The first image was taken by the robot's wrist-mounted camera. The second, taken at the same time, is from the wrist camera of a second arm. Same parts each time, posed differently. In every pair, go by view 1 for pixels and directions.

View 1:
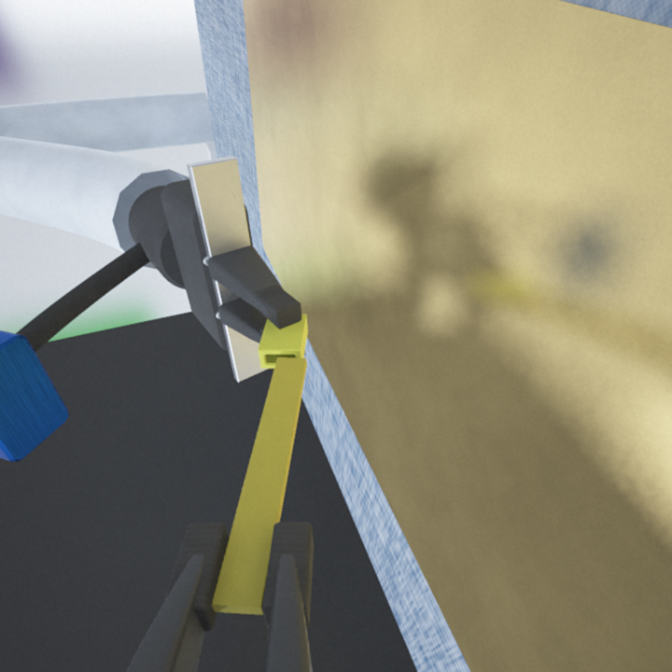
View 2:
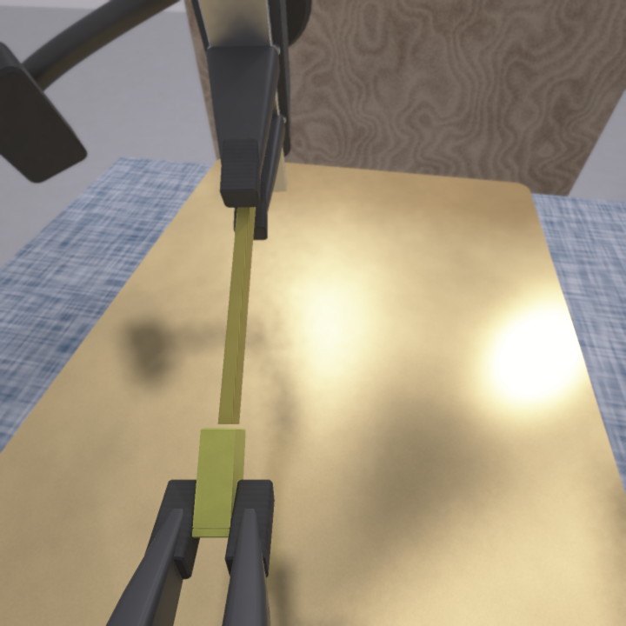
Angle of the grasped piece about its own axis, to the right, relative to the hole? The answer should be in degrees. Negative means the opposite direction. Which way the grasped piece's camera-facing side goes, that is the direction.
0

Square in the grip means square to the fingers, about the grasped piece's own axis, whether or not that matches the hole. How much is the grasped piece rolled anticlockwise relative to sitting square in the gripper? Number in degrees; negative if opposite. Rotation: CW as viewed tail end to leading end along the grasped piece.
0

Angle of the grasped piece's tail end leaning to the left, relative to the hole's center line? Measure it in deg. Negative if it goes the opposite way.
1

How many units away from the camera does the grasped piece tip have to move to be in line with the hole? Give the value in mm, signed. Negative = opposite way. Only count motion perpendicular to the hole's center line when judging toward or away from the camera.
1.2
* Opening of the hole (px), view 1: (280, 359)

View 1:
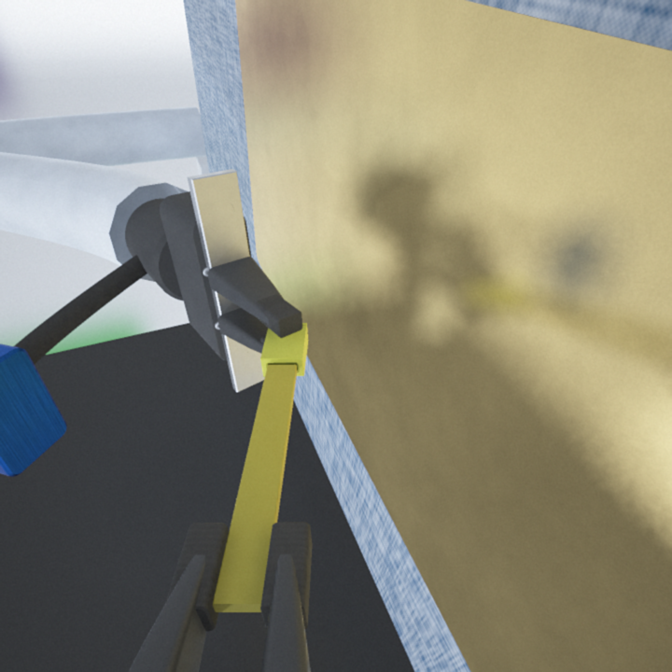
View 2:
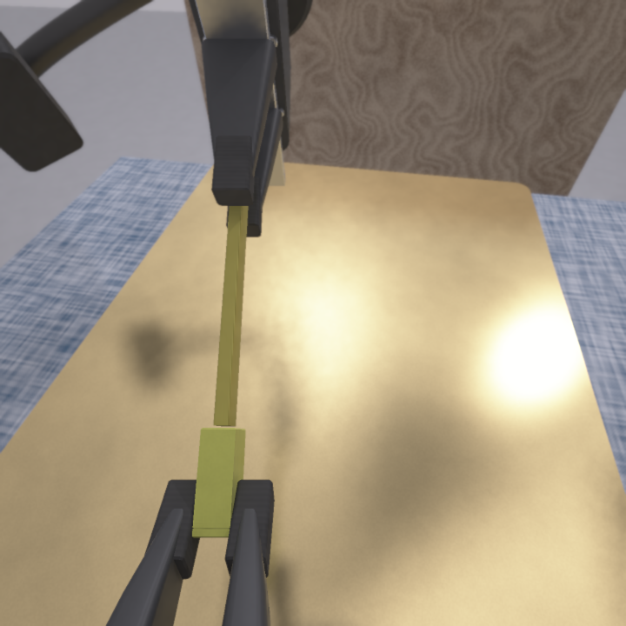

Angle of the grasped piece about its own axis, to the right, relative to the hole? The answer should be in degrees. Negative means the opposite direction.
0

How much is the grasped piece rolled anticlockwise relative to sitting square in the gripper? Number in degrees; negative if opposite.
0

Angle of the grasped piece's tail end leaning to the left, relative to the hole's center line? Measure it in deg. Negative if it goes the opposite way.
0

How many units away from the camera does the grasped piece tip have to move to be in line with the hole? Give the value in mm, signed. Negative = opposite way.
0.0
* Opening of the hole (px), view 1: (282, 368)

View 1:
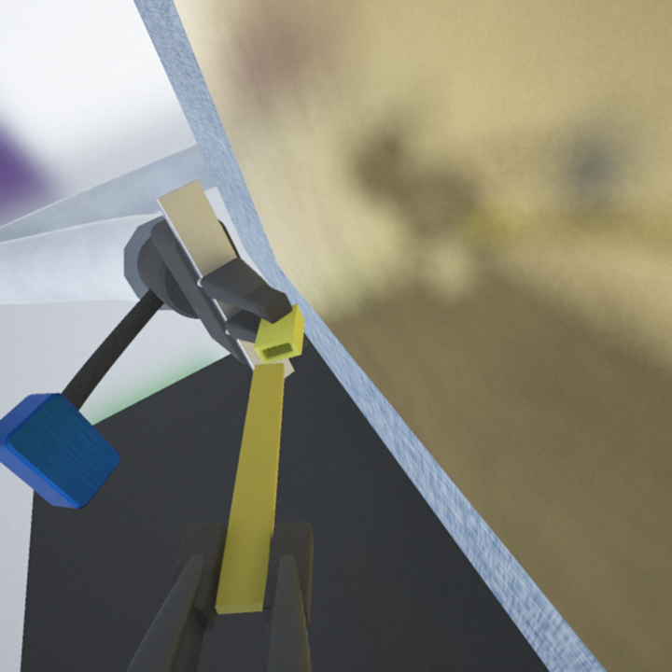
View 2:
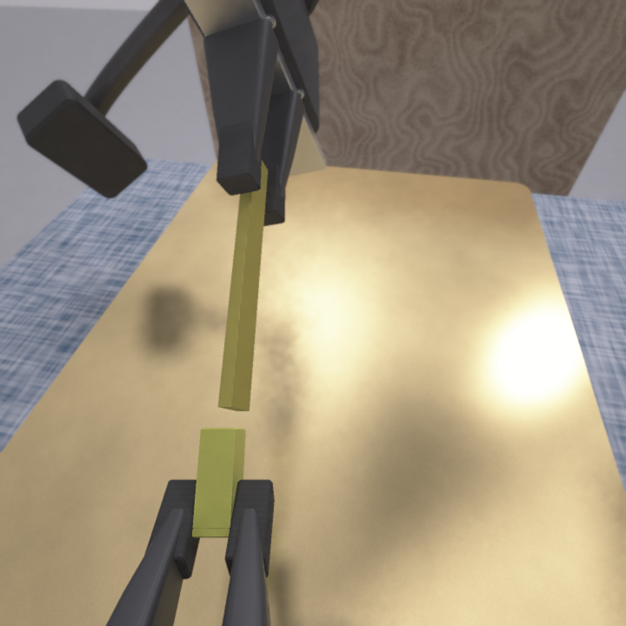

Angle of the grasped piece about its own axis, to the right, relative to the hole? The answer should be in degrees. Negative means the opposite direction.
17

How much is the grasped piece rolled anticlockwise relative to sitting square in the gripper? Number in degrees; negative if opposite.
0

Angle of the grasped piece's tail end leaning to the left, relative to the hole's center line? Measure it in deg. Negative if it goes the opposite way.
-3

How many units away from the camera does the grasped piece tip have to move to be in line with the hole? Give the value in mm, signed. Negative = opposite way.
-5.3
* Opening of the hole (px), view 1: (277, 351)
